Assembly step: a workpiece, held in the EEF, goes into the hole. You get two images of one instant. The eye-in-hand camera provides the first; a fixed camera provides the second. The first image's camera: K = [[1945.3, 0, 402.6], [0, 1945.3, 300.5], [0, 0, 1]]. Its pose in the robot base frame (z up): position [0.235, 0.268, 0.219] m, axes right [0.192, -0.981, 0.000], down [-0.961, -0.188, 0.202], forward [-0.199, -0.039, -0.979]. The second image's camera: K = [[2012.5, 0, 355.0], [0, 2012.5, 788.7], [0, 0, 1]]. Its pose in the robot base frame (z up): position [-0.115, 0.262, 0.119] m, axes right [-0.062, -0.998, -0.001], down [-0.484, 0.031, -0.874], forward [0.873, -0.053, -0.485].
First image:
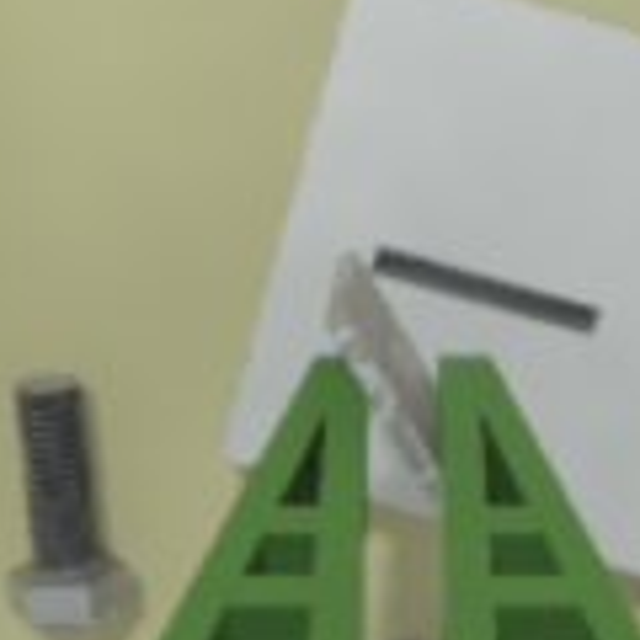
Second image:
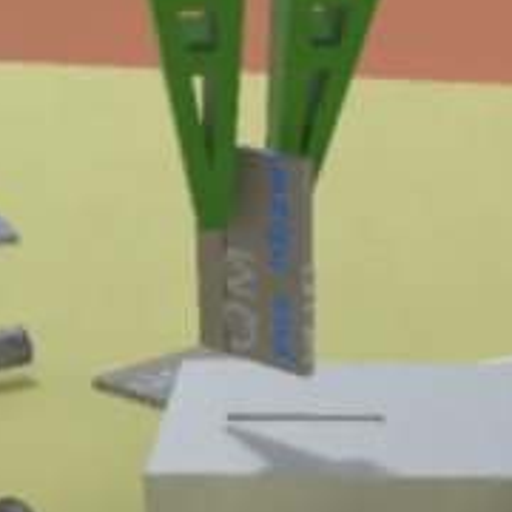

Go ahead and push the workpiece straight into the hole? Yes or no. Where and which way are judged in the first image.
No. Twist the workpiece 43° counterclockwise, as seen from its rear end. Shift the workpiece 8.6 mm right and 4.2 mm toward the top of the picture. Then push it straight in.
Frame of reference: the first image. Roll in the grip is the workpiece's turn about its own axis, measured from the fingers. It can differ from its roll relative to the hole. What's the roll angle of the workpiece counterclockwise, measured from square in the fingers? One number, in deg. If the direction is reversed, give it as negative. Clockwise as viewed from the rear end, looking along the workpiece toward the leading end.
30
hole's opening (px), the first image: (486, 291)
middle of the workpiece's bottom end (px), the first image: (406, 352)
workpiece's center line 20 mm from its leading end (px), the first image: (406, 402)
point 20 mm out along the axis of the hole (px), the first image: (494, 331)
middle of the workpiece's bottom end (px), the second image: (256, 360)
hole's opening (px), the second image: (305, 417)
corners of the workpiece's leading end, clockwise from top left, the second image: (199, 345), (209, 343), (314, 375), (304, 378)
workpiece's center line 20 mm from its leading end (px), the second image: (252, 230)
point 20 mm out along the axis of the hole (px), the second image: (303, 293)
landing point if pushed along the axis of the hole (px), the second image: (257, 430)
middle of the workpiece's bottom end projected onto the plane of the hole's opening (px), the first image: (405, 329)
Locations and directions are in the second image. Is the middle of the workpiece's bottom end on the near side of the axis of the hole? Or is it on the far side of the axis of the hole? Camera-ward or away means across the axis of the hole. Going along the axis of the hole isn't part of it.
near side
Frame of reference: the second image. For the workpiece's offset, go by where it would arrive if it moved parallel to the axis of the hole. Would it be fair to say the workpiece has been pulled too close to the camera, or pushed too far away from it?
pulled
